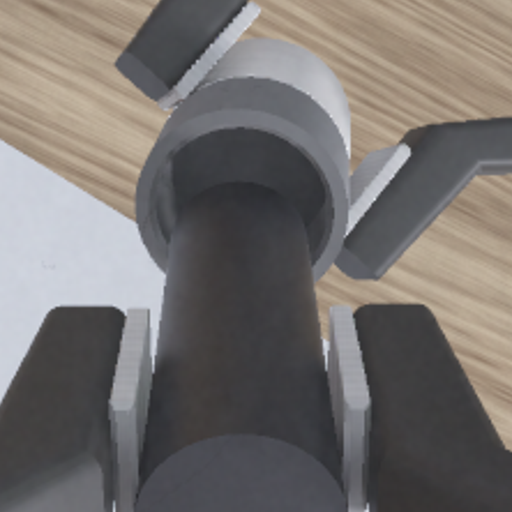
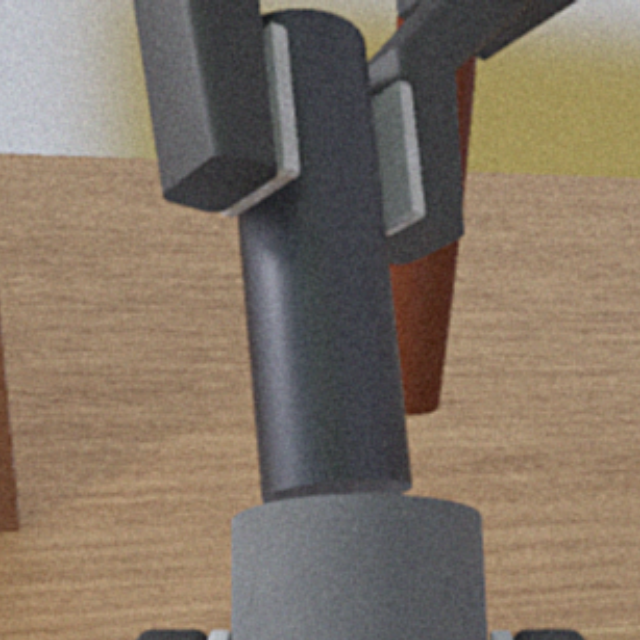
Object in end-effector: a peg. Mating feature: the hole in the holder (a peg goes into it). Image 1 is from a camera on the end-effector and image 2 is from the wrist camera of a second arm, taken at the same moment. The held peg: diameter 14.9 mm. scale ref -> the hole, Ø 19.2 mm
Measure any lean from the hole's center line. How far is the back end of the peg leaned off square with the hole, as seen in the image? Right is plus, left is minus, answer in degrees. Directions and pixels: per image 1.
6°
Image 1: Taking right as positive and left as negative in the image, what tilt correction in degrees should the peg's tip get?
6°
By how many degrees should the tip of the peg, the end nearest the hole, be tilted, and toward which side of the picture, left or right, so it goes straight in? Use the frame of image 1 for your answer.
6° to the right
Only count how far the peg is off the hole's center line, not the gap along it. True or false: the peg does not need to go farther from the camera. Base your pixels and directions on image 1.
True
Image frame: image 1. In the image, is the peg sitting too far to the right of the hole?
Yes
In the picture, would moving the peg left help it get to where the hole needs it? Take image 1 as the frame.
Yes
